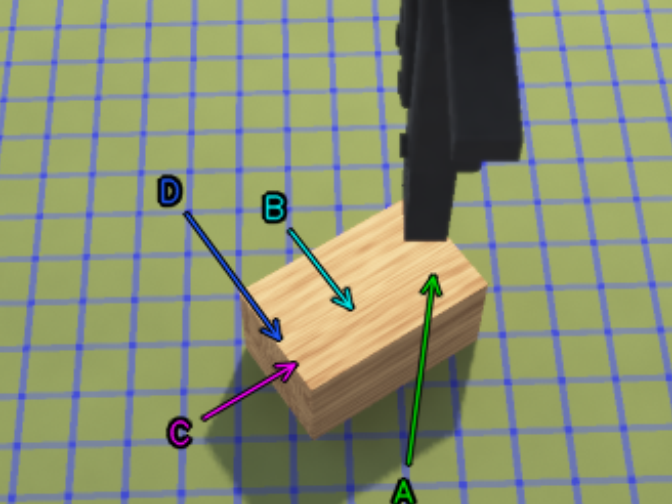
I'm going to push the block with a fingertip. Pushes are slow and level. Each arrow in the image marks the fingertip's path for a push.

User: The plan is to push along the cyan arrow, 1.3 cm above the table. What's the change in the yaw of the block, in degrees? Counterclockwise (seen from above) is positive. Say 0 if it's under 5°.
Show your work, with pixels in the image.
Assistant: The push goes from (290, 230) to (350, 307).
In the image, it goes mostly down.
The center of mass is at (362, 316). Projected to the push's height, it's at (362, 326).
The push's line passes through the center of mass.
Pushing down, through the center of mass, slides it with almost no turn.
Answer: 0
